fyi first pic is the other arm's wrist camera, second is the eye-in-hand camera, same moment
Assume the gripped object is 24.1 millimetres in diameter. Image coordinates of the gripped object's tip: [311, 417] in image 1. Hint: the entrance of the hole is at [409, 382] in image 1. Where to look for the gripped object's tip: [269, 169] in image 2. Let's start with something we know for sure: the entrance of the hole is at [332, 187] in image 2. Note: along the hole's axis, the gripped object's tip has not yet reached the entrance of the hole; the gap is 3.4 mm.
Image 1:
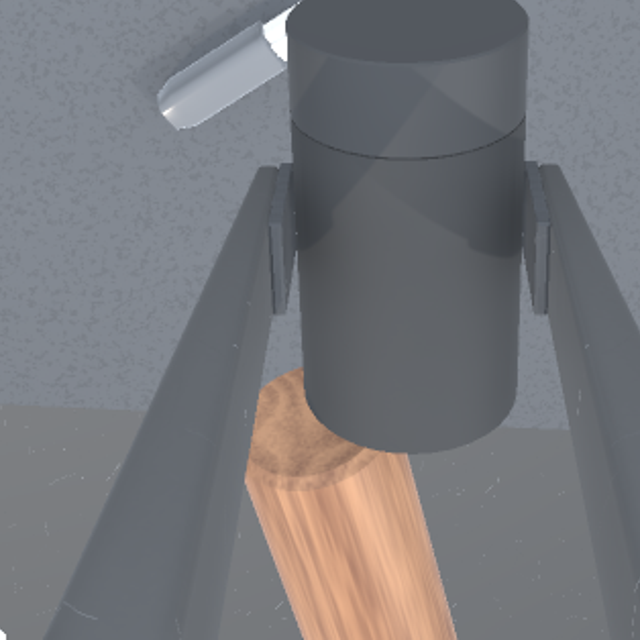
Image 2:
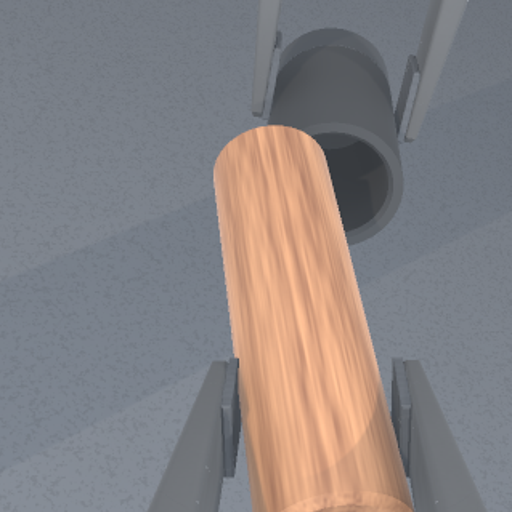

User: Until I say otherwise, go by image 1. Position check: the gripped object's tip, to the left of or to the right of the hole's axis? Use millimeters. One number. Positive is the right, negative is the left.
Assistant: -15
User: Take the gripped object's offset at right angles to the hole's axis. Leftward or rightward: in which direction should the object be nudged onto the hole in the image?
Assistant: Rightward
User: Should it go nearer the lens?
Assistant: No
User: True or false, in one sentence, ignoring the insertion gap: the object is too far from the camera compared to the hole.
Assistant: False, it is not too far from the camera.
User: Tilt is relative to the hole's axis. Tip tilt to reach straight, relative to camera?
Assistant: 7.8° away from the camera.
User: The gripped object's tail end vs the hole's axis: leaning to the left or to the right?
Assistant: right
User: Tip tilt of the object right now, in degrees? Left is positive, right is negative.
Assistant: +10.5°
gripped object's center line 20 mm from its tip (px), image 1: [340, 508]
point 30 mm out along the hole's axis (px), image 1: [411, 540]
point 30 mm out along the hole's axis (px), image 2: [334, 262]
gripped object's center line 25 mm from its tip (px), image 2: [283, 246]
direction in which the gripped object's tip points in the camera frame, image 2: [-0.12, -0.70, 0.71]
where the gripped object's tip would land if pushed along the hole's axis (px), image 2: [270, 161]
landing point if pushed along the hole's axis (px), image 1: [310, 398]
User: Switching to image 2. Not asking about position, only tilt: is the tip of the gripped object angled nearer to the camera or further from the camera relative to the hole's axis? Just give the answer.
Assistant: nearer
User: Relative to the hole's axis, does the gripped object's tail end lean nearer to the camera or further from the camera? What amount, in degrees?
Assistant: 9.7° further
